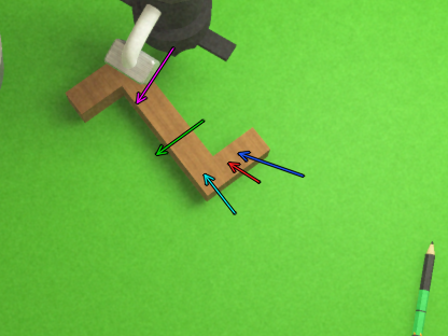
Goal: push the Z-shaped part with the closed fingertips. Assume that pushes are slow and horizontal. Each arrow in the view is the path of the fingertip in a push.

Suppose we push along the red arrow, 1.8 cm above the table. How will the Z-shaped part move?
It slides along with almost no turn.
